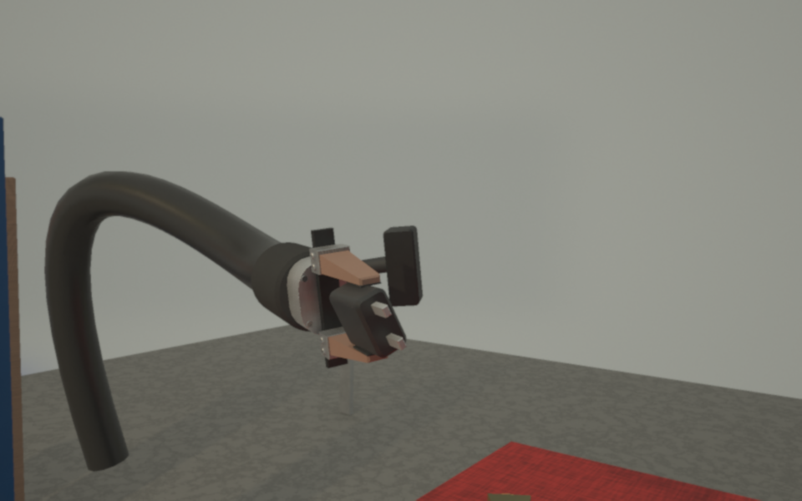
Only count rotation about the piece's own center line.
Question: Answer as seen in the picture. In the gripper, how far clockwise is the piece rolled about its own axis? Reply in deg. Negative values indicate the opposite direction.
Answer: -19
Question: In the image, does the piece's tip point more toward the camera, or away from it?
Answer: toward
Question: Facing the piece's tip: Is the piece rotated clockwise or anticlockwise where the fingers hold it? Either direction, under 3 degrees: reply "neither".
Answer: anticlockwise
